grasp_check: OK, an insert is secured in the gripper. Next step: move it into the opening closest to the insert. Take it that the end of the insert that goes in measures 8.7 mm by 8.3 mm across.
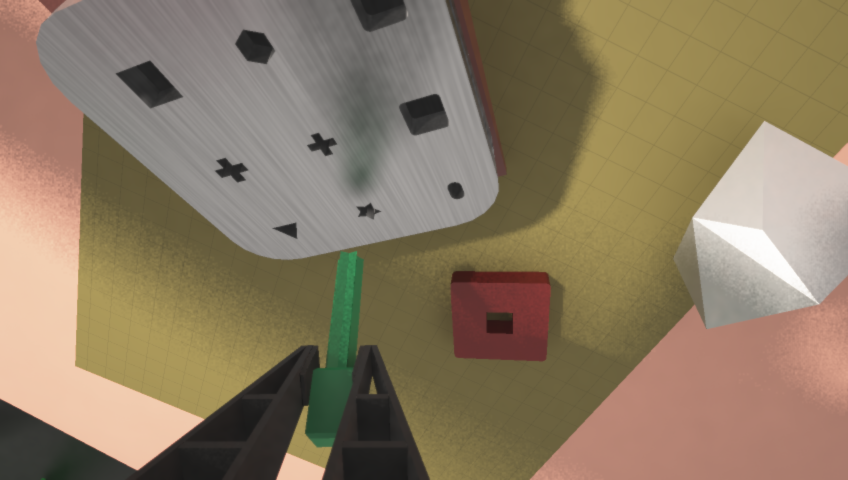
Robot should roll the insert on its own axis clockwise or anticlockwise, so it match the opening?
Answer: anticlockwise
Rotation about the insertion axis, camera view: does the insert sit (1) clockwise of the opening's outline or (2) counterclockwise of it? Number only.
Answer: 1
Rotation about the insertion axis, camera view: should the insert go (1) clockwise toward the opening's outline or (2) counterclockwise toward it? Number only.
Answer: 2
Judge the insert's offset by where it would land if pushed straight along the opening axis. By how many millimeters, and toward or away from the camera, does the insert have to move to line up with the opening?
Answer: 5.8 mm toward the camera.
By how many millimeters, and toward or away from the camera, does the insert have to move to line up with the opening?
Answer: 5.8 mm toward the camera.
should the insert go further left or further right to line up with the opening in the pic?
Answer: further right
